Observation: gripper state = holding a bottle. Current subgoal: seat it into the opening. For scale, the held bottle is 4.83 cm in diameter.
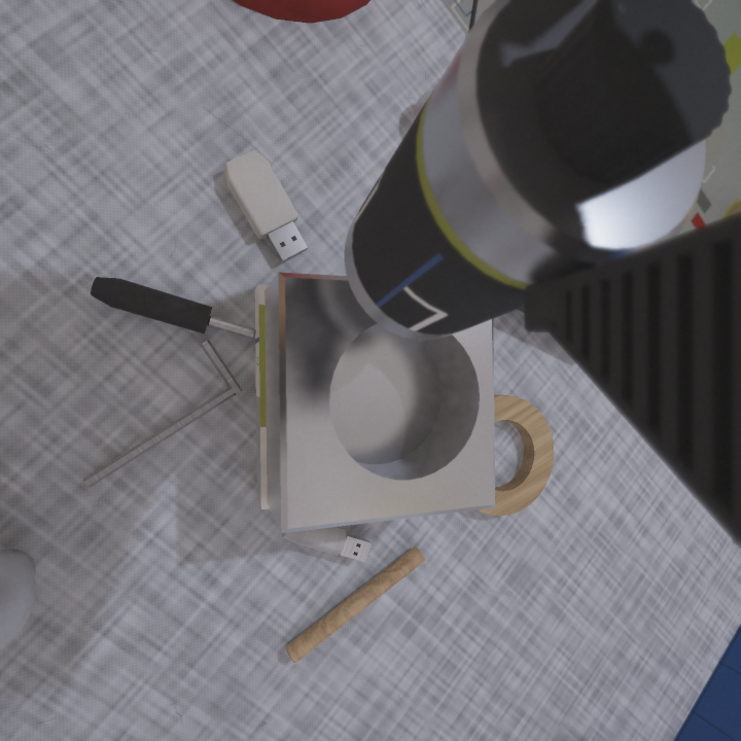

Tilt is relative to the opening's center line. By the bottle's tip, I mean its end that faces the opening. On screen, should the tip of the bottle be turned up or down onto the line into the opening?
up

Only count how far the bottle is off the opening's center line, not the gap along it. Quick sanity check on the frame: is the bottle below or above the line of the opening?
Above

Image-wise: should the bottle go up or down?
Down
